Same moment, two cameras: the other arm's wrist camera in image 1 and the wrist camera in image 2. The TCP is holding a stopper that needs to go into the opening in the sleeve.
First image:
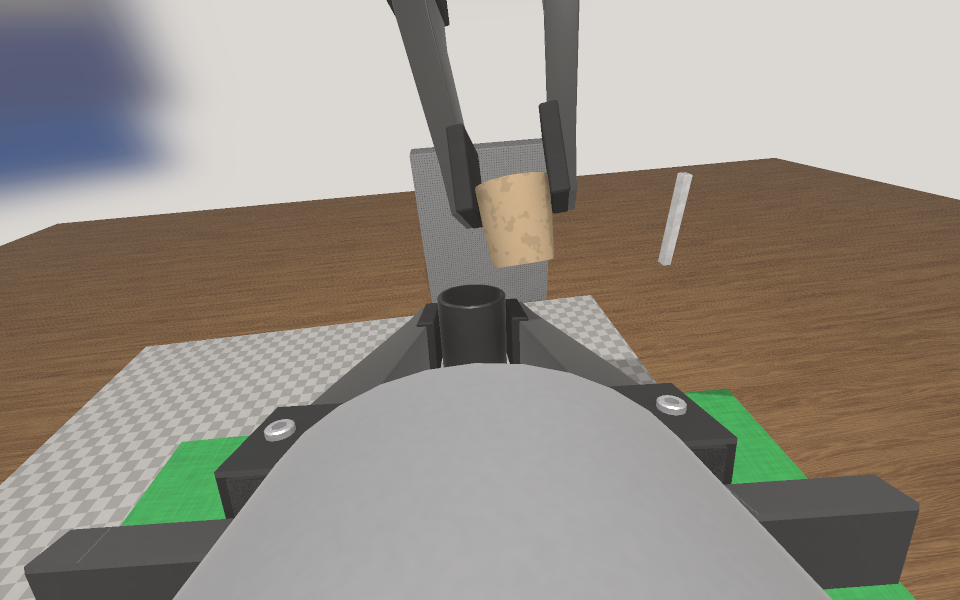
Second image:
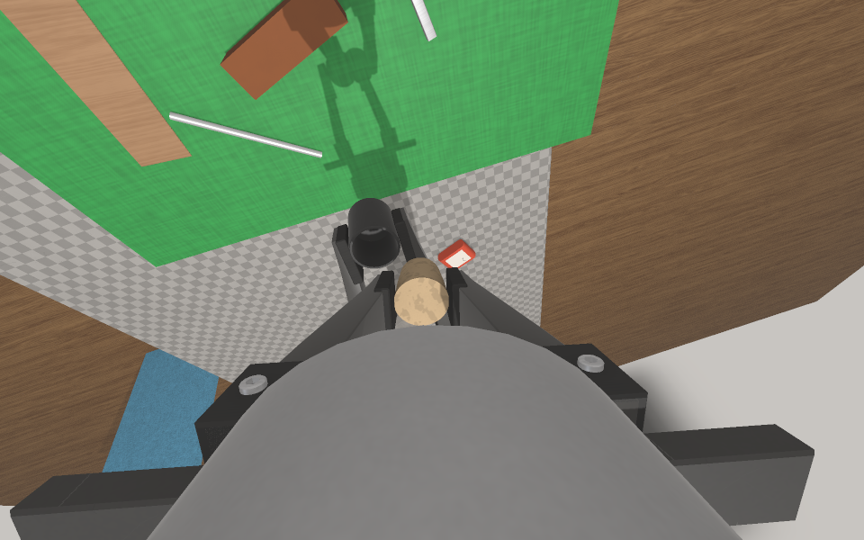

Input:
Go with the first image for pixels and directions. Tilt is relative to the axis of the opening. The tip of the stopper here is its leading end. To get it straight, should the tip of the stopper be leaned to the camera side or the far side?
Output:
Lean it 14° to the far side.
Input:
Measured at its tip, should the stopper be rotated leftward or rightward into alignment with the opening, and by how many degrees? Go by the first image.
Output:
Leftward, 7°
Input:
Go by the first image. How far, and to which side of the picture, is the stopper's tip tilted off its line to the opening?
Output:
7° to the right
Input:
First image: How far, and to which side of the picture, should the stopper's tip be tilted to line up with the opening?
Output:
7° to the left
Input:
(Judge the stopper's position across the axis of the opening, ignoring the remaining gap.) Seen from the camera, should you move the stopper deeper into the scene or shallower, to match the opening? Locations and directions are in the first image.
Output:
Deeper
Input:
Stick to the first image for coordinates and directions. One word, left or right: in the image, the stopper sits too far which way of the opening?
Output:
right
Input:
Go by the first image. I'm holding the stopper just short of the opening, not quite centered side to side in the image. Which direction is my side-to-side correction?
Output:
Leftward.
